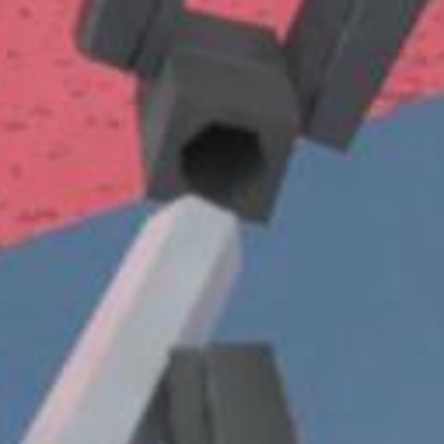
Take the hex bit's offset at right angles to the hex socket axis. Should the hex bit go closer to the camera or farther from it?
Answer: Farther

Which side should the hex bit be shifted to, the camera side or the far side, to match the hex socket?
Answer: The far side, 4 mm.

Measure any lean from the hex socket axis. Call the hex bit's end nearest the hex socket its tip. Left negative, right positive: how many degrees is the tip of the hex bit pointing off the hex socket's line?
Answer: 15°

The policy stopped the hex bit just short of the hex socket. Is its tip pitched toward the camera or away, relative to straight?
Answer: Its tip is pitched away from the camera.

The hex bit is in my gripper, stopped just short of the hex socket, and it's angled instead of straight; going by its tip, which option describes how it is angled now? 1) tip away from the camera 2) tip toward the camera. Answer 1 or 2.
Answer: 1

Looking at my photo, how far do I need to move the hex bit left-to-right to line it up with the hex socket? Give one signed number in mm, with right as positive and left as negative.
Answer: +3 mm

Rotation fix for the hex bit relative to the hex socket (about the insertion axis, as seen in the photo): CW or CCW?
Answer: CCW

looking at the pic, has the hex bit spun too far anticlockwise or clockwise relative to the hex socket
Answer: clockwise
